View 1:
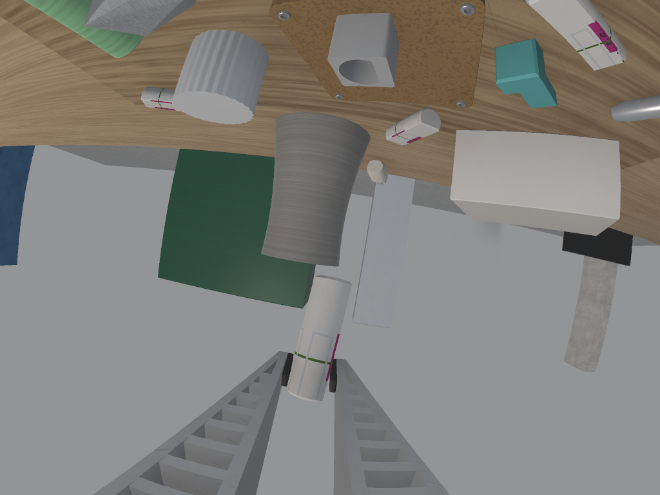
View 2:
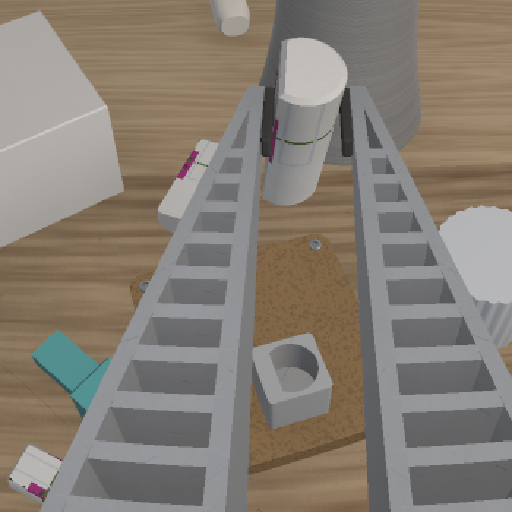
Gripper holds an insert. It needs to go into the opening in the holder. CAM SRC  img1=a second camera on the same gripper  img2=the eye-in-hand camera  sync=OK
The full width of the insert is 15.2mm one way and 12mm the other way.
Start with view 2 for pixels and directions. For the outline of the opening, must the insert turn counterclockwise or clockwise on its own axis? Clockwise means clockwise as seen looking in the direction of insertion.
counterclockwise
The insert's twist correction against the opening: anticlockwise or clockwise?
The twist correction is anticlockwise.
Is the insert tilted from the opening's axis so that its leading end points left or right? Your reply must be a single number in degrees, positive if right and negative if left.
-5
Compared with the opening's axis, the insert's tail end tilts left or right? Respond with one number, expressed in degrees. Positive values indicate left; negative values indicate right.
-5
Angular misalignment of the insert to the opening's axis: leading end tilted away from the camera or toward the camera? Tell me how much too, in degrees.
12° away
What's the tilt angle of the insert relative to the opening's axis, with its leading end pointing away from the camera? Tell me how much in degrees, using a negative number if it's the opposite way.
+12
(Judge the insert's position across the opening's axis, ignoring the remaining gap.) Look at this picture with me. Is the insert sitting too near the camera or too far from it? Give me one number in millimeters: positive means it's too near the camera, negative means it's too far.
-11.8 mm
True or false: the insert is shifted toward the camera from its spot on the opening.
False
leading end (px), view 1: x=337, y=280
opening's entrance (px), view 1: x=362, y=72
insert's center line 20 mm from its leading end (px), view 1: x=322, y=340
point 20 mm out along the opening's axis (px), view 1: x=353, y=127
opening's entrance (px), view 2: x=290, y=367
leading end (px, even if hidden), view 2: x=283, y=176
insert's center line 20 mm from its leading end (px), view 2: x=293, y=127
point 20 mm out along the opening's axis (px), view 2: x=292, y=332
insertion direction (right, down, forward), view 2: [-0.06, 0.76, 0.65]
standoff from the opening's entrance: 67.8 mm
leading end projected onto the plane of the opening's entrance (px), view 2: x=280, y=331
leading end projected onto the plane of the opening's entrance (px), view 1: x=368, y=90
